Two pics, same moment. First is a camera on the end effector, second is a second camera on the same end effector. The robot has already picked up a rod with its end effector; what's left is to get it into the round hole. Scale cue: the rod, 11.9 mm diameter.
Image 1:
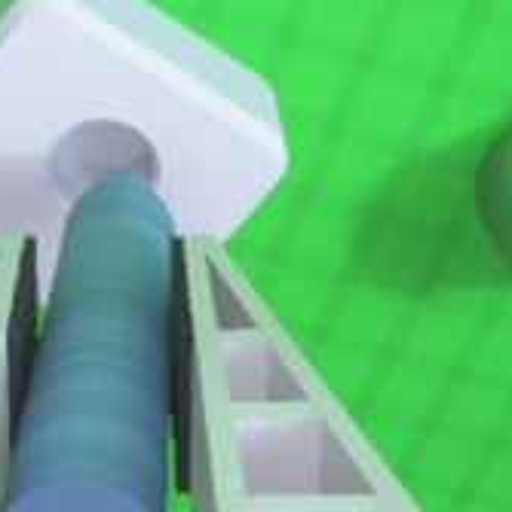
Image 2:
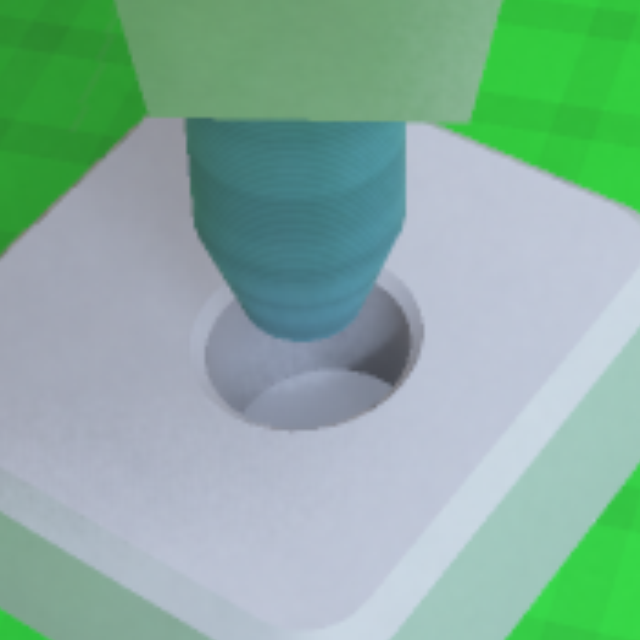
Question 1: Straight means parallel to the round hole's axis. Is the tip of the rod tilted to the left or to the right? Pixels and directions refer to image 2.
The tip is tilted to the left.

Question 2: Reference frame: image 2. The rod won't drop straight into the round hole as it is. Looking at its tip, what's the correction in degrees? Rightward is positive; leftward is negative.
+5°
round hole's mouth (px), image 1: [101, 170]
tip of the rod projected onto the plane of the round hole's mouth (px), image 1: [125, 165]
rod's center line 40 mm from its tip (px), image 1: [91, 456]

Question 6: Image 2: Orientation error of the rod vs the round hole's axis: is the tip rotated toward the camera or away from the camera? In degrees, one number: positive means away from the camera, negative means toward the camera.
-1

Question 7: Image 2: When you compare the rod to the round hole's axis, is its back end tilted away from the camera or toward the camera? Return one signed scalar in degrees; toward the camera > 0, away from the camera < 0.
-1
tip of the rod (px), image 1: [124, 198]
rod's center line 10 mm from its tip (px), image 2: [298, 170]
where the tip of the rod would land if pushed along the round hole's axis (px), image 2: [316, 374]
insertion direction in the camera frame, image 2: [0.11, 0.69, 0.71]
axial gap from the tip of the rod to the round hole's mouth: 7.0 mm
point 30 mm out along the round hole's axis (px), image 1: [85, 345]
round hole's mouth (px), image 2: [306, 337]
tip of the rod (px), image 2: [303, 296]
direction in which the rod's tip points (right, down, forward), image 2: [0.02, 0.72, 0.69]

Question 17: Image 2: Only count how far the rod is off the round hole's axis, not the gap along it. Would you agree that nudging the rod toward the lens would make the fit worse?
Yes

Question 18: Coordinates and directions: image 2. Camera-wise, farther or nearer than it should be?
Nearer
